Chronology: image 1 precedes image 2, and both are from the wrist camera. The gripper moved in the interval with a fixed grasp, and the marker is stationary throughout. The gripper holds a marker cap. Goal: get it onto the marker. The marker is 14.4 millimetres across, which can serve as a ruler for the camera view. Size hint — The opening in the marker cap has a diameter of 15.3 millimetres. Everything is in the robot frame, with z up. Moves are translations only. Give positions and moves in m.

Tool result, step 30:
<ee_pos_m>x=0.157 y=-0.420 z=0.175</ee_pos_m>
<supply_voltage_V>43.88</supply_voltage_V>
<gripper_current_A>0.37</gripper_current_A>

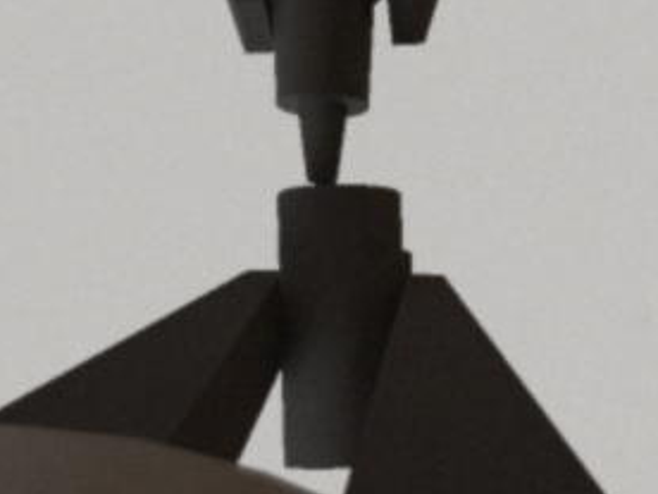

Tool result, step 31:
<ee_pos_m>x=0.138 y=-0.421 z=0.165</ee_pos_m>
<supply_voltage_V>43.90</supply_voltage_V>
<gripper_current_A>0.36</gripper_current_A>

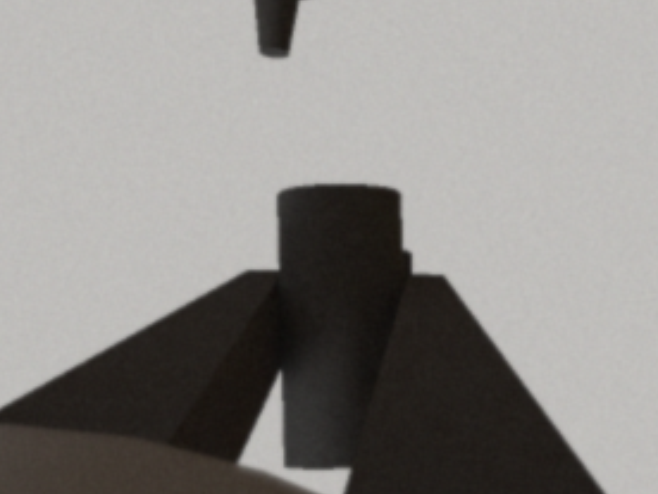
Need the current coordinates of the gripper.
x=0.138 y=-0.421 z=0.165
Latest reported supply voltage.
43.90 V
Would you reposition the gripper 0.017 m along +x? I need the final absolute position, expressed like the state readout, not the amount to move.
x=0.155 y=-0.421 z=0.165
